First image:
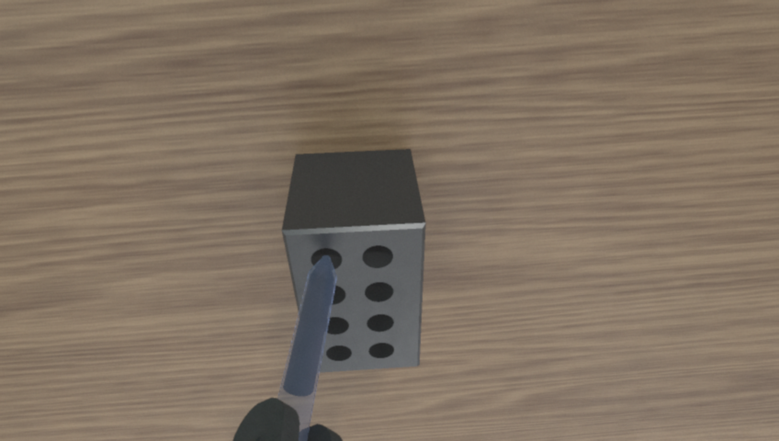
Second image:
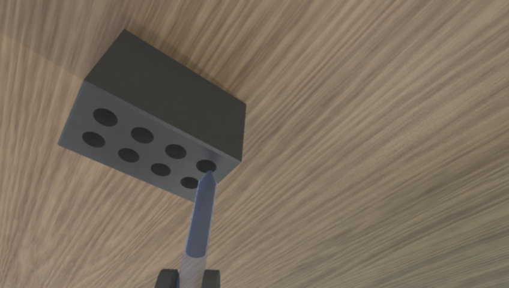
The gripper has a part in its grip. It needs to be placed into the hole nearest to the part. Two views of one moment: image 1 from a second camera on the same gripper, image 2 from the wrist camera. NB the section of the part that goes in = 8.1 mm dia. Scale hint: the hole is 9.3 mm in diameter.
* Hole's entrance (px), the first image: (326, 259)
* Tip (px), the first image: (326, 257)
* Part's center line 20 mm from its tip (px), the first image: (314, 313)
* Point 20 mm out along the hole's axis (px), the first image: (323, 311)
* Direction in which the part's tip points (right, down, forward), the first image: [0.05, -0.66, 0.75]
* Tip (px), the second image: (210, 171)
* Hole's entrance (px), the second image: (206, 166)
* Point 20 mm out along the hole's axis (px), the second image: (199, 203)
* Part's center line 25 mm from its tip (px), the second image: (202, 215)
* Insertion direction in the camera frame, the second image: [0.03, -0.70, 0.72]
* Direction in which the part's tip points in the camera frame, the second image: [0.00, -0.60, 0.80]
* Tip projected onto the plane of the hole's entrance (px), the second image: (210, 169)
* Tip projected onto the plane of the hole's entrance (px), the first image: (326, 253)
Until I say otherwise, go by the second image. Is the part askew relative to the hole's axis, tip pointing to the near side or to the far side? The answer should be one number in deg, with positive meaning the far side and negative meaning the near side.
+7.7
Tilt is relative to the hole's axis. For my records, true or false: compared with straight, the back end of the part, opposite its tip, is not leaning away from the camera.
True
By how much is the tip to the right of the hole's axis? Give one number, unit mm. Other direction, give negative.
+2.1
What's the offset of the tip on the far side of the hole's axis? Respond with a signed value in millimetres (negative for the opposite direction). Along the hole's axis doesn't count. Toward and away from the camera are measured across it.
+1.3
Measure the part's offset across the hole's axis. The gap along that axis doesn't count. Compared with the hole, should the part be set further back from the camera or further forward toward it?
Further forward
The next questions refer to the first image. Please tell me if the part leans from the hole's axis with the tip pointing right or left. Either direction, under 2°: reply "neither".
Right
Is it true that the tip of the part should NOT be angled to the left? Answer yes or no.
no
